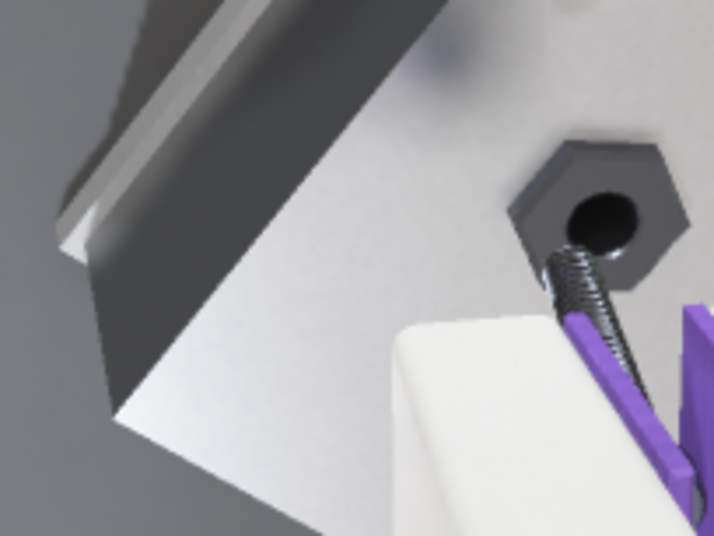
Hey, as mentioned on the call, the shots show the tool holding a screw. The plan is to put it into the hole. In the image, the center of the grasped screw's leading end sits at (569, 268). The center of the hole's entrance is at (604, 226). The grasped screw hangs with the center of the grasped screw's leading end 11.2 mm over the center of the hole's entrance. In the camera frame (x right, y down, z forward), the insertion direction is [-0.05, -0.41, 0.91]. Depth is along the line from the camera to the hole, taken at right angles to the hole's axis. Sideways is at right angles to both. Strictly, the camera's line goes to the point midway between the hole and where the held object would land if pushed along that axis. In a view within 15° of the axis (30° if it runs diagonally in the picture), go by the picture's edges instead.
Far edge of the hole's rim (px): (619, 251)
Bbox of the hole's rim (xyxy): [568, 194, 639, 256]
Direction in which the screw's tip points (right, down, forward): [0.05, -0.42, 0.91]
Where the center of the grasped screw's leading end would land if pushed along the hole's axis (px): (514, 172)
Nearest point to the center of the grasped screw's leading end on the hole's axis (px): (665, 325)
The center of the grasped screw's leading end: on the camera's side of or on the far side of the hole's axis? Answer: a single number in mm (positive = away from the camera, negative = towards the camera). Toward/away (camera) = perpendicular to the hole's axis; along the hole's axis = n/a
-6.2
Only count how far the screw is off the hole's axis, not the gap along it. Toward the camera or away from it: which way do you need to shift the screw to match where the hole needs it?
Away
